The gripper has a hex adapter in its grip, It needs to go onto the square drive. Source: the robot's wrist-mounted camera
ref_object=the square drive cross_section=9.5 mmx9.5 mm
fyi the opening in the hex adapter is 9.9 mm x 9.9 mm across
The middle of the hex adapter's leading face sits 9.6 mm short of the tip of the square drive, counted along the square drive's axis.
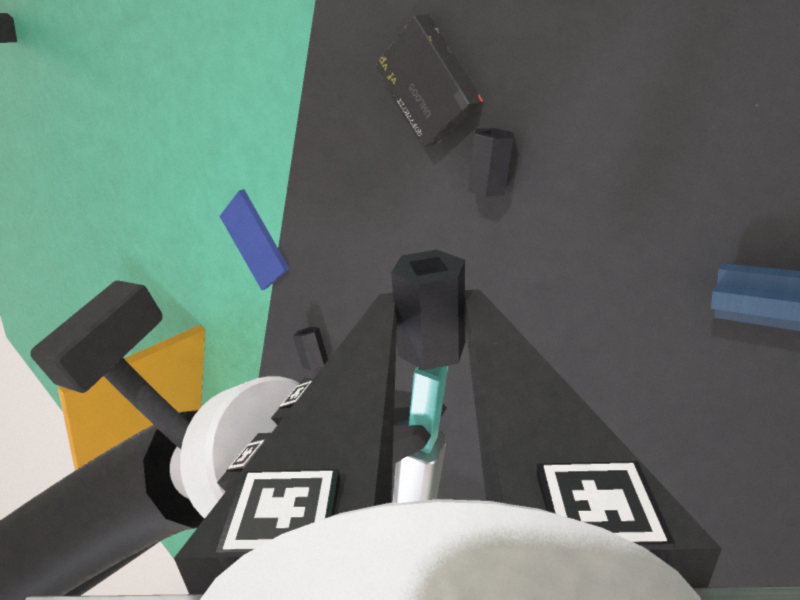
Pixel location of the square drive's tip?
[431, 365]

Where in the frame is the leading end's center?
[431, 349]

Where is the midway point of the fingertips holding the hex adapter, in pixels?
[429, 298]

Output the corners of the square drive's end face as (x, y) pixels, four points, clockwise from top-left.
[425, 354], [446, 362], [438, 377], [416, 369]

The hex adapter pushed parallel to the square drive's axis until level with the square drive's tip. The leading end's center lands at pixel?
[429, 370]

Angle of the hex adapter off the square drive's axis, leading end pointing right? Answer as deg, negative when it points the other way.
8

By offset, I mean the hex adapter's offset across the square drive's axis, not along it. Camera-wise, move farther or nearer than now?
Farther

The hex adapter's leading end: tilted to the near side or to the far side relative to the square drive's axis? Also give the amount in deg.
8 deg to the near side

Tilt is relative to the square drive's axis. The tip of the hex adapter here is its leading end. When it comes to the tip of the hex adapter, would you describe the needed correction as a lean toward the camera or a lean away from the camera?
Away
